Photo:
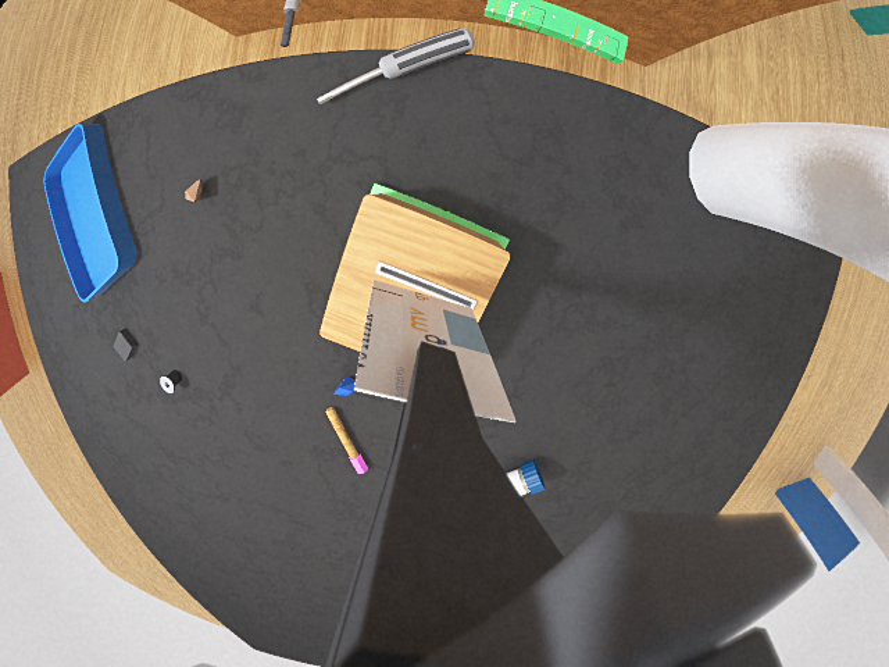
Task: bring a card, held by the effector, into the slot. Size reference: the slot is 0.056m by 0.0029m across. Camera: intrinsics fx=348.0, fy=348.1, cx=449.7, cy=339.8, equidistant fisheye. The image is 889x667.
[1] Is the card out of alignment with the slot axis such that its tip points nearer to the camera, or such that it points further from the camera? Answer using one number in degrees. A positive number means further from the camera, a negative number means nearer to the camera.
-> -5

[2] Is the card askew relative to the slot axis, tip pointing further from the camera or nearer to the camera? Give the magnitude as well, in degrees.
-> nearer, 5°

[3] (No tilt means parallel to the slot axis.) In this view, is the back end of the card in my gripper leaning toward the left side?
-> No

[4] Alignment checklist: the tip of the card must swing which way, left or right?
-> right

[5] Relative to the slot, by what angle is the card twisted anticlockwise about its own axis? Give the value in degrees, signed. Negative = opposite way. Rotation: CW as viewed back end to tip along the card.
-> +3

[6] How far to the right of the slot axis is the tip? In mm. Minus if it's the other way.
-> -0.7

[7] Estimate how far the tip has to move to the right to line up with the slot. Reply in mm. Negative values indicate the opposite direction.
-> +0.7

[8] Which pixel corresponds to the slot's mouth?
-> [426, 286]

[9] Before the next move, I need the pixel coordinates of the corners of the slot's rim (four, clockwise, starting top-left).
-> [381, 266], [472, 302], [470, 307], [379, 270]

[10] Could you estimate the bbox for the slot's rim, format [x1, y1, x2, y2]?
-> [379, 266, 472, 307]

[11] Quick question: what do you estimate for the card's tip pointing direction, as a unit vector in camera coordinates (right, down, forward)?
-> [-0.12, -0.52, 0.85]

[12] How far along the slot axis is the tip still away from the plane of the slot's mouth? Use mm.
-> Can't tell exactly at this size: about 3 to 24 mm. A closer look would help.

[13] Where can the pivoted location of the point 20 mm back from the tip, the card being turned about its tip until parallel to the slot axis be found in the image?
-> [421, 307]

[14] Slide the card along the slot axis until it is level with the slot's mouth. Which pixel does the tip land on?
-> [425, 285]

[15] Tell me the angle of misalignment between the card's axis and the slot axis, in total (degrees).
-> 9°

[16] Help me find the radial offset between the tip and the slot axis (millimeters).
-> 0.9 mm
